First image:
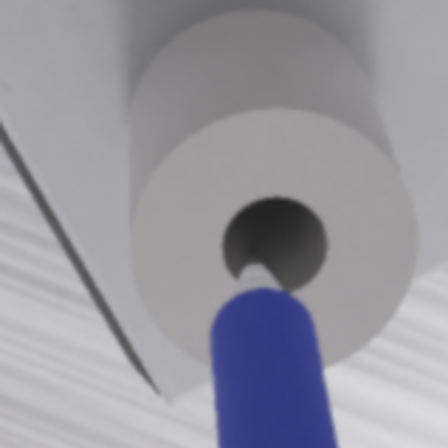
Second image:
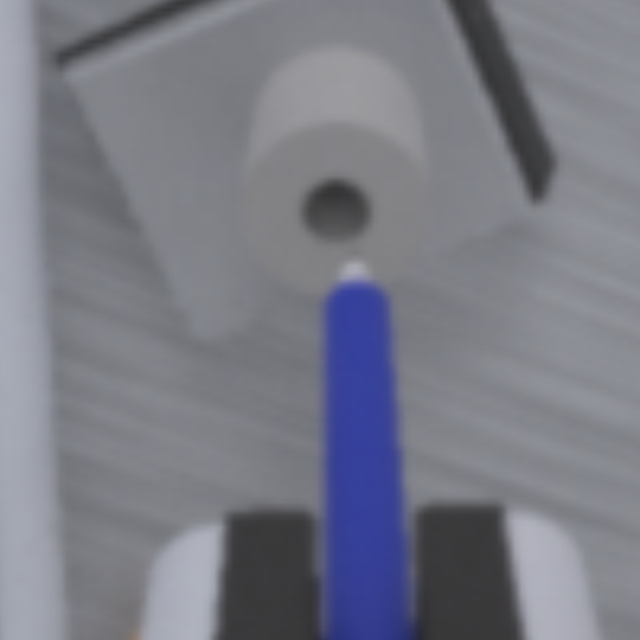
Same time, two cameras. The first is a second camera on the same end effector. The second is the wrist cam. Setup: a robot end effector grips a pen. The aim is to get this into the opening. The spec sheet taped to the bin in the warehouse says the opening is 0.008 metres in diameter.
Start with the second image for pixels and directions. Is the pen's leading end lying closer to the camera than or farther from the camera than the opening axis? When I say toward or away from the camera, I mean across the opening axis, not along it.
farther
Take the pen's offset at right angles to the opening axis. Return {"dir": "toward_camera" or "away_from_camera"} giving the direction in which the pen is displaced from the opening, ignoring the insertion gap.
{"dir": "away_from_camera"}
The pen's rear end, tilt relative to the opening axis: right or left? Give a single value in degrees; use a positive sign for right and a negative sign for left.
0
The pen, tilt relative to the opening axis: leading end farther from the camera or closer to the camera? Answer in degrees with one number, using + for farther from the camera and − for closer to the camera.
0
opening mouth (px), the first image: [274, 246]
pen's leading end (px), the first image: [252, 260]
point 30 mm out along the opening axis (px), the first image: [308, 430]
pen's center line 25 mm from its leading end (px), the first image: [274, 419]
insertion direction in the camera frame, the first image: [-0.09, -0.26, 0.96]
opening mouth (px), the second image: [336, 211]
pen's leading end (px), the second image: [354, 255]
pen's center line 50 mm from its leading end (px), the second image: [363, 503]
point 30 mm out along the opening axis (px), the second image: [336, 331]
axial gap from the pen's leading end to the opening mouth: 7.5 mm
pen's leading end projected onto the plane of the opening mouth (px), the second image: [354, 228]
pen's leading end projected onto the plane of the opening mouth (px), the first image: [246, 222]
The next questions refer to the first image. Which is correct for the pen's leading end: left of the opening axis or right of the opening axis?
left
